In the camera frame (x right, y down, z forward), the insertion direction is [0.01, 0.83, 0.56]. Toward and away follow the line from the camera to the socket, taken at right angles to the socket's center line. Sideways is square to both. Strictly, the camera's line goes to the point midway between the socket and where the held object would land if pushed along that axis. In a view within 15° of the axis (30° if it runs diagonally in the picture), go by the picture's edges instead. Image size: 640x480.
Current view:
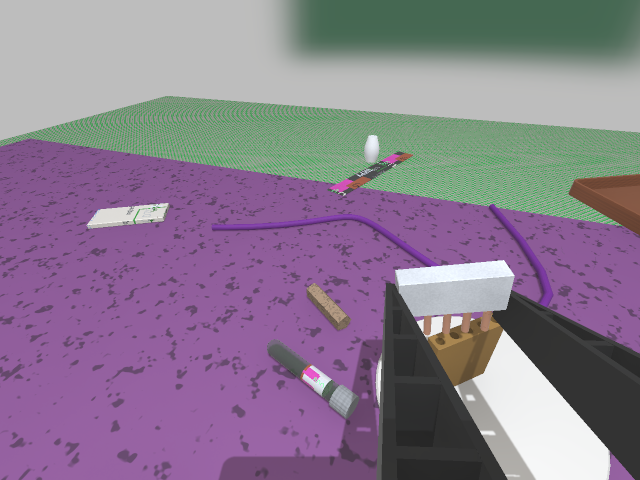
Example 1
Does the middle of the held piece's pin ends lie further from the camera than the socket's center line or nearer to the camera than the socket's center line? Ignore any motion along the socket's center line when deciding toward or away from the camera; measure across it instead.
Nearer
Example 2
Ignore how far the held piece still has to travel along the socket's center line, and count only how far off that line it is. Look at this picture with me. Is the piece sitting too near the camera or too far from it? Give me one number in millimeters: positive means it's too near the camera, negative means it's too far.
+12.2 mm
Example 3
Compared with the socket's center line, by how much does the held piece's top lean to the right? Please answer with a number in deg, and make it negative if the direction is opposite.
-6.5
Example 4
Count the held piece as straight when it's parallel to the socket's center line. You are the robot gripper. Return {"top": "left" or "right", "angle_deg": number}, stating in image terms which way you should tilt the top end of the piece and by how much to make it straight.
{"top": "right", "angle_deg": 6.5}
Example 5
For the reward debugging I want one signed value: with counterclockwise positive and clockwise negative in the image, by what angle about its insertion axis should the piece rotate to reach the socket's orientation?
24.4°
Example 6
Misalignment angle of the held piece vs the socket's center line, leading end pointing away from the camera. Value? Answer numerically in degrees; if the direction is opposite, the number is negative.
4.6
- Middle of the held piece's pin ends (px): x=445, y=331
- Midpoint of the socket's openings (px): x=468, y=329
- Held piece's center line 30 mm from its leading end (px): x=451, y=279
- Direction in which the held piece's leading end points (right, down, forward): [0.15, 0.81, 0.56]
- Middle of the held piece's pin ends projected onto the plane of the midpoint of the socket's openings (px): x=443, y=340
